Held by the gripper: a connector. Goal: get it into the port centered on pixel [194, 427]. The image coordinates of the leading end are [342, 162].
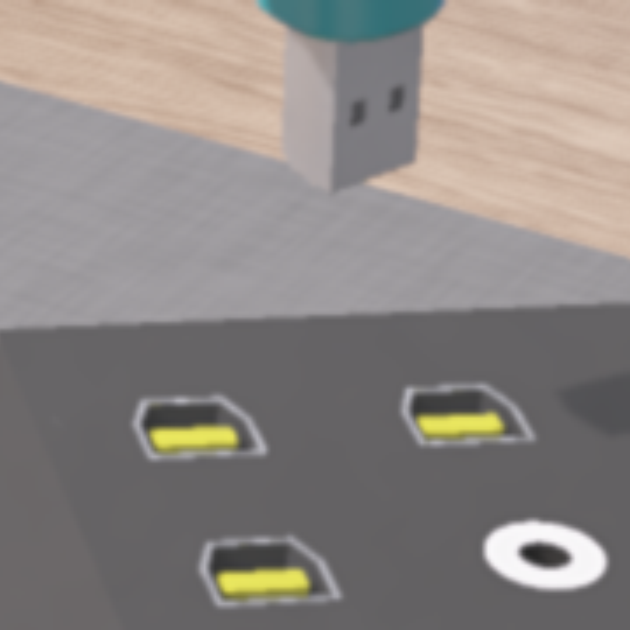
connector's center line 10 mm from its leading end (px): [347, 30]
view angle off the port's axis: 61.3 degrees
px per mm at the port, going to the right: 12.9
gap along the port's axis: 22.4 mm
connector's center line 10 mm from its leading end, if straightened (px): [360, 29]

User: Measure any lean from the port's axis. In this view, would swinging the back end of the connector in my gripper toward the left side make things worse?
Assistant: Yes

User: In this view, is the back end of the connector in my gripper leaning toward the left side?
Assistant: Yes

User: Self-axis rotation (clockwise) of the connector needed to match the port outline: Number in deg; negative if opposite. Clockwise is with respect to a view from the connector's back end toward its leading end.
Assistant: 22.9

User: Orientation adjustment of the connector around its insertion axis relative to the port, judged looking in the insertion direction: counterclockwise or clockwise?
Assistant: clockwise
